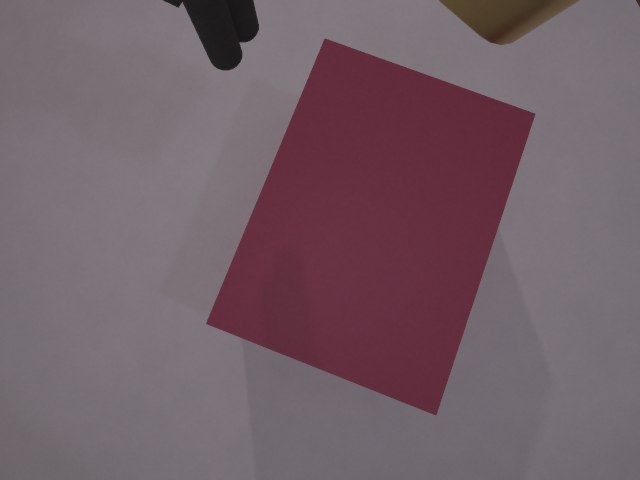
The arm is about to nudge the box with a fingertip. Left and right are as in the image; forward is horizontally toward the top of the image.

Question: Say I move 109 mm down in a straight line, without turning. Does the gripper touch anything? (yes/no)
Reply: no
